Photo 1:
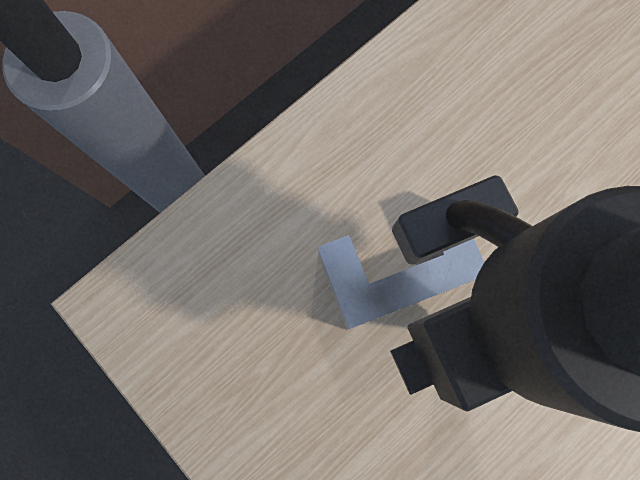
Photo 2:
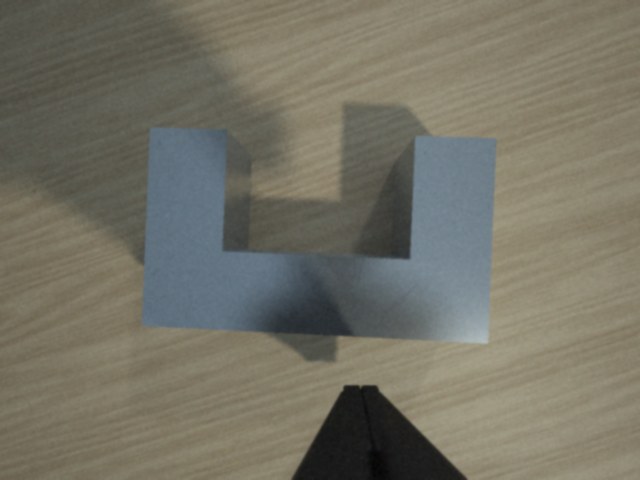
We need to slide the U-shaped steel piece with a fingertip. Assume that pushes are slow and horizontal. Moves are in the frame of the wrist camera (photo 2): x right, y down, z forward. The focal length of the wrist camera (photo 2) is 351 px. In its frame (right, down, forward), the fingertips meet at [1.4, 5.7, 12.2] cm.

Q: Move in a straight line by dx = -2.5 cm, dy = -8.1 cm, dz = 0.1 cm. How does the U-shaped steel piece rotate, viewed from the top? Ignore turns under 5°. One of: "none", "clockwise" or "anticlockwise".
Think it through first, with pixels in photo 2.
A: The push goes from [360, 404] to [288, 172].
In photo 2, it goes mostly up.
The center of mass is at [317, 251].
The push's line passes through the center of mass.
Pushing up, through the center of mass, slides it with almost no turn.
Answer: none

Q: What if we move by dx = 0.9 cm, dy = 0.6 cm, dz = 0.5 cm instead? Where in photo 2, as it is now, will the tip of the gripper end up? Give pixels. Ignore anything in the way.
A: [385, 413]
